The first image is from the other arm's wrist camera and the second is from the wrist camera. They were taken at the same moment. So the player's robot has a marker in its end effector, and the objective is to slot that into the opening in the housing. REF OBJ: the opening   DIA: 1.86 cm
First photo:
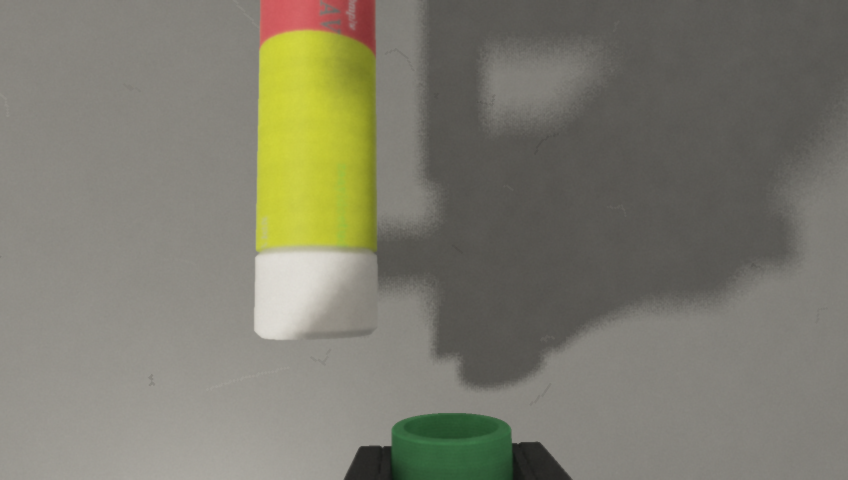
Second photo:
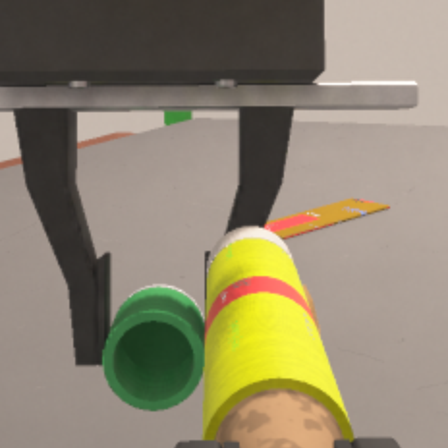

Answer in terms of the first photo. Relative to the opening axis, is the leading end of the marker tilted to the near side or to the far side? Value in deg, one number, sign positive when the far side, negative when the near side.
0.0
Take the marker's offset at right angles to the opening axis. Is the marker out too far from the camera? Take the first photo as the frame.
No
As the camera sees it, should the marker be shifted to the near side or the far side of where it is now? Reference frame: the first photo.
the far side
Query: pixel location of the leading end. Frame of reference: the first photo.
(317, 335)
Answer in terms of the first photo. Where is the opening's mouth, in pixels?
(450, 425)
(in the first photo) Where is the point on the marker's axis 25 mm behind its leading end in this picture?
(318, 170)
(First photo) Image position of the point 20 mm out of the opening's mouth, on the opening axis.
(448, 322)
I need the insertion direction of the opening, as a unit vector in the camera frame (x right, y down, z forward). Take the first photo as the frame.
[0.02, 0.99, -0.11]
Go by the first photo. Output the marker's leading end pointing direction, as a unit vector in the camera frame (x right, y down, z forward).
[0.02, 0.99, -0.11]
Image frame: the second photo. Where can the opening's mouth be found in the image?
(153, 361)
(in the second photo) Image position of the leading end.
(250, 268)
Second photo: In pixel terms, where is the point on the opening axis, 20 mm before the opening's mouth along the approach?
(147, 392)
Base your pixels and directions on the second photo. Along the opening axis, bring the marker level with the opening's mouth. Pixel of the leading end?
(246, 247)
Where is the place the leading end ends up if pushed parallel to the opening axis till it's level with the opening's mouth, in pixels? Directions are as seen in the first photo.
(316, 473)
